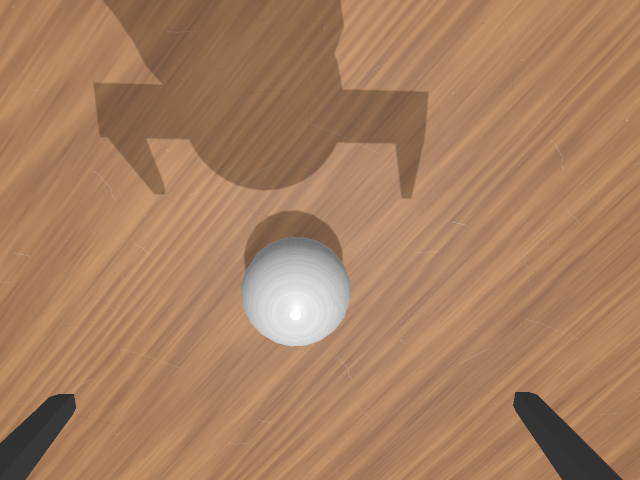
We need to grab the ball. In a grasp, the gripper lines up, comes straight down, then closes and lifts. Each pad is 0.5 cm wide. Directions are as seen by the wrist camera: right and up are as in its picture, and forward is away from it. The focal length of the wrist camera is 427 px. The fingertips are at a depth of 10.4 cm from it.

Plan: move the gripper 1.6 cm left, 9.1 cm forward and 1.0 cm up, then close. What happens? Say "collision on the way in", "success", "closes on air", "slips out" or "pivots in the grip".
success

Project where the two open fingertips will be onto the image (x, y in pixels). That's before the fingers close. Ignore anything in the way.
(154, 302) and (389, 303)

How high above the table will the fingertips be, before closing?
2.2 cm
